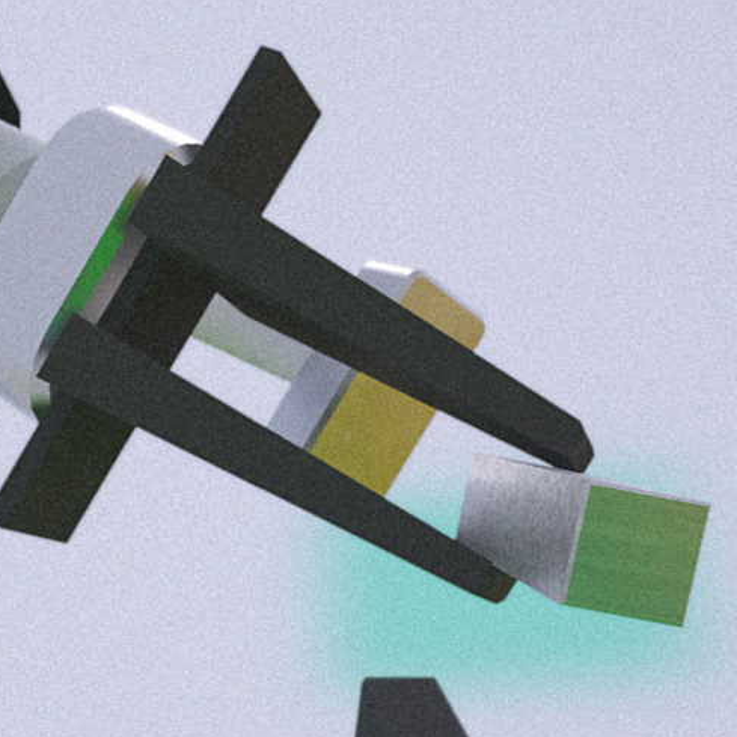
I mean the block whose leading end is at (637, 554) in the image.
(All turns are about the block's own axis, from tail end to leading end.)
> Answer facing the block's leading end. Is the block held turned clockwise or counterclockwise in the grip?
Counterclockwise
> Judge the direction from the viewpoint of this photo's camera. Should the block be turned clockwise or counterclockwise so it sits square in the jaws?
Clockwise
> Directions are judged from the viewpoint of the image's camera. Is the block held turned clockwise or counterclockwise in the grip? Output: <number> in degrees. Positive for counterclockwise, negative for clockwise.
20
